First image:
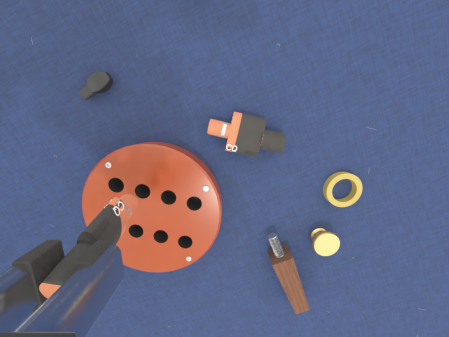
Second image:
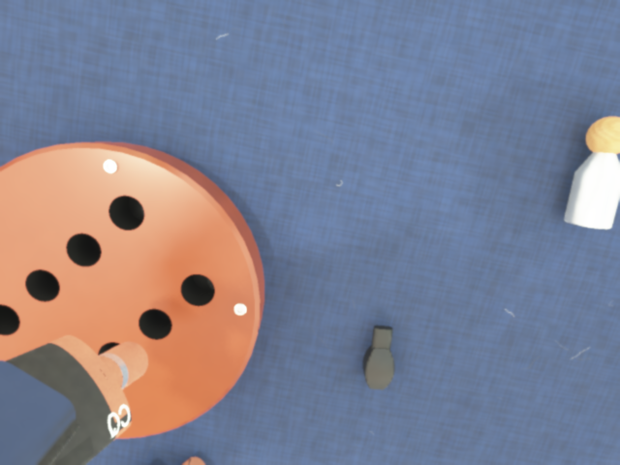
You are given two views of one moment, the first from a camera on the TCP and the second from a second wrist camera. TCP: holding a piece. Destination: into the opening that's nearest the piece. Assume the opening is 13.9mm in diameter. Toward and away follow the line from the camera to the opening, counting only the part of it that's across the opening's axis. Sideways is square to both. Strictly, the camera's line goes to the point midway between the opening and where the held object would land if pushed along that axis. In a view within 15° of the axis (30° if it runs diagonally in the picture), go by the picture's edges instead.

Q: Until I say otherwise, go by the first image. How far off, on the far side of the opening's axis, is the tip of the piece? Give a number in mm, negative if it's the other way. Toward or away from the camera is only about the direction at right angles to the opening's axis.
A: -1.6
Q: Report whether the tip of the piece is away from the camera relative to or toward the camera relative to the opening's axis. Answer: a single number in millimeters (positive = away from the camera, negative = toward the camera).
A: -1.6
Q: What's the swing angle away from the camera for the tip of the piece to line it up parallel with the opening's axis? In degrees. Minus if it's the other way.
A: 9
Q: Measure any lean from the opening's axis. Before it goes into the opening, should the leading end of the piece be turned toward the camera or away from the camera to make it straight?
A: away
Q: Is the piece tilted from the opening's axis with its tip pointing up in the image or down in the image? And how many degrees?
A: 10° up
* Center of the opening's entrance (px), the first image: (142, 191)
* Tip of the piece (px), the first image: (129, 201)
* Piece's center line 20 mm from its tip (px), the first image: (116, 219)
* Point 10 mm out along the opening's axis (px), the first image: (137, 195)
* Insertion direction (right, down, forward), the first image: [0.00, -0.23, 0.97]
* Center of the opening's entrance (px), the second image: (155, 324)
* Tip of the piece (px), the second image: (131, 359)
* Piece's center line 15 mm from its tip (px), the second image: (103, 376)
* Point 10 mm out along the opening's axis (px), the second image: (146, 335)
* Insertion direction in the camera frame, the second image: [0.00, -0.23, 0.97]
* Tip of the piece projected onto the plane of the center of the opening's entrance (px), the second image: (156, 327)
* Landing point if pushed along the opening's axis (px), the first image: (143, 190)
